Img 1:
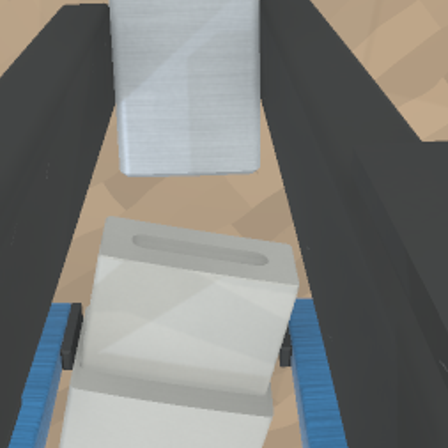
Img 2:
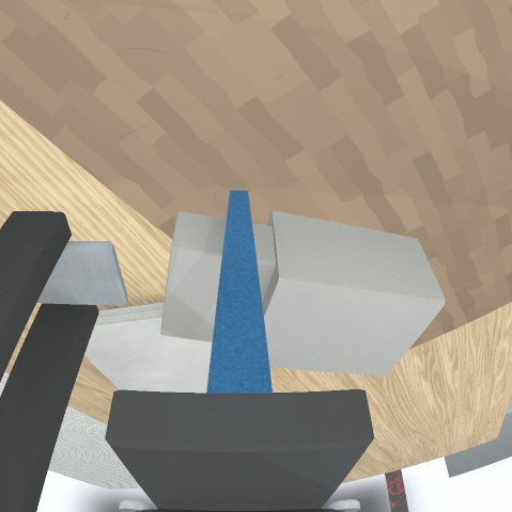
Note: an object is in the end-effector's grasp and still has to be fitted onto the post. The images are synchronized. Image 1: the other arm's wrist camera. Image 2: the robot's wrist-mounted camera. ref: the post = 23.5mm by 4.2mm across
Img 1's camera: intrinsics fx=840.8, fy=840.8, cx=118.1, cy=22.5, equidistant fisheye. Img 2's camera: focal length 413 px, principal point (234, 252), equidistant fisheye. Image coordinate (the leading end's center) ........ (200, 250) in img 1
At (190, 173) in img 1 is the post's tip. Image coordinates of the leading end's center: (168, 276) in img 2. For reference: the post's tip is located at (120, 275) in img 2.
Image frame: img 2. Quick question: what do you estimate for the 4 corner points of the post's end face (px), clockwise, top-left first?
(113, 243), (128, 297), (127, 303), (111, 249)

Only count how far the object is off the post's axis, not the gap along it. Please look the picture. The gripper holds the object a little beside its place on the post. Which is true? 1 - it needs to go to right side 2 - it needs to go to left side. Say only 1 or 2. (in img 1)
2

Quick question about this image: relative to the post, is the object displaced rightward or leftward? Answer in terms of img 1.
It's displaced rightward.

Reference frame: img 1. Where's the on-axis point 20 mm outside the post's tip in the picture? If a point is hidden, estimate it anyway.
(193, 274)

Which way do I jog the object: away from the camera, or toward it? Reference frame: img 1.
away

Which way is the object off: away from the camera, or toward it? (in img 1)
toward

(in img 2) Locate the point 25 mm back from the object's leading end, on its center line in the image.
(260, 290)

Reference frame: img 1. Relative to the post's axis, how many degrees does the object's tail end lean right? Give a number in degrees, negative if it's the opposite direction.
-12

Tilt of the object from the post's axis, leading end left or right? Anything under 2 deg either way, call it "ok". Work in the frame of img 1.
Right

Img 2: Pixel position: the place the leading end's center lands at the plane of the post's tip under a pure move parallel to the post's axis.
(118, 276)

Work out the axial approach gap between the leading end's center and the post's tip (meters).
0.014

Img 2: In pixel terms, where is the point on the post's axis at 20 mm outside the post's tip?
(192, 275)

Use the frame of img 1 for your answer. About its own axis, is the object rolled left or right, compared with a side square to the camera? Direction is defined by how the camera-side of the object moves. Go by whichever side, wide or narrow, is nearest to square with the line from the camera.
Right

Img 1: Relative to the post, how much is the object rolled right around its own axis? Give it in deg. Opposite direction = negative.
0

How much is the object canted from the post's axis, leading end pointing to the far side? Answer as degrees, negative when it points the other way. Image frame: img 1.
0

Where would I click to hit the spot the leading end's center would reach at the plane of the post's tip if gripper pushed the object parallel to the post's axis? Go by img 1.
(198, 178)

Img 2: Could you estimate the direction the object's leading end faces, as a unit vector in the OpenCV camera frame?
[-0.98, -0.15, -0.13]
